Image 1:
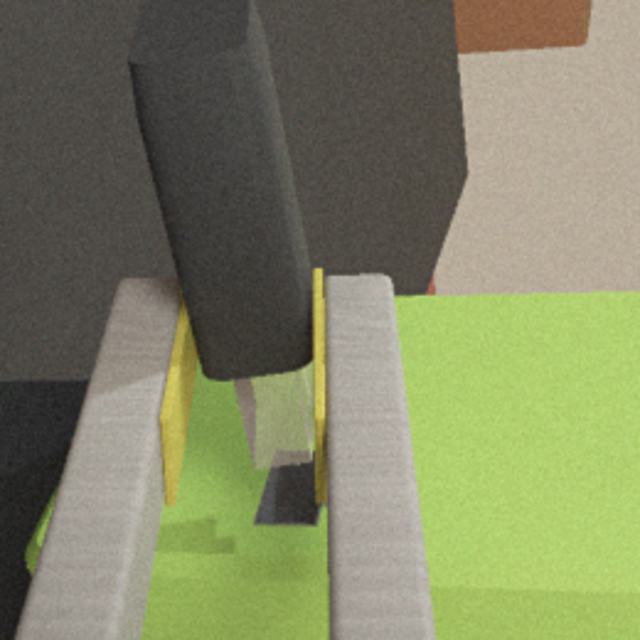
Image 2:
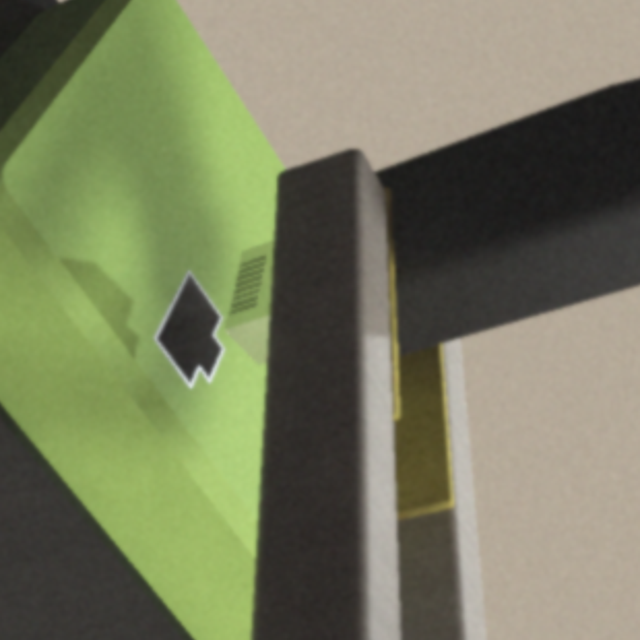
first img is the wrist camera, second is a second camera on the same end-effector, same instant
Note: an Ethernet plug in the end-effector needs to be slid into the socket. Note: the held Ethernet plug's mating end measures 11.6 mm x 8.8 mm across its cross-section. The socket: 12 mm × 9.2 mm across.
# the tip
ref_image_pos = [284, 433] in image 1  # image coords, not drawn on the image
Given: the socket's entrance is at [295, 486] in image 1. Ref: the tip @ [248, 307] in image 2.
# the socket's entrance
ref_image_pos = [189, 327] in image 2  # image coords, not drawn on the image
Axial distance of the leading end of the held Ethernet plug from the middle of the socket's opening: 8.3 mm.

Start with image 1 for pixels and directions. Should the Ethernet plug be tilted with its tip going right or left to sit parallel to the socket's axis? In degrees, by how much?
0°
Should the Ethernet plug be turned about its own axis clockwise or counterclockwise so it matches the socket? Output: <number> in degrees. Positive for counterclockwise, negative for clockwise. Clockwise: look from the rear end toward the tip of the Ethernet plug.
-12
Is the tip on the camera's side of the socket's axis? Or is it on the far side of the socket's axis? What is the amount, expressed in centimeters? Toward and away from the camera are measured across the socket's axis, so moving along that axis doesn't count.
0.01 cm to the far side
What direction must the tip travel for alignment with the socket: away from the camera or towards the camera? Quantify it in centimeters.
0.01 cm towards
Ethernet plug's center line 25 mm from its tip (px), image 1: [243, 253]
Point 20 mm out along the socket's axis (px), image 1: [265, 352]
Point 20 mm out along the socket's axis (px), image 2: [337, 279]
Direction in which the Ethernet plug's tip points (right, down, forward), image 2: [-0.84, 0.31, 0.45]
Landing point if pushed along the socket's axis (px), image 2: [189, 327]
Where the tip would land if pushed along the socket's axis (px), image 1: [296, 486]
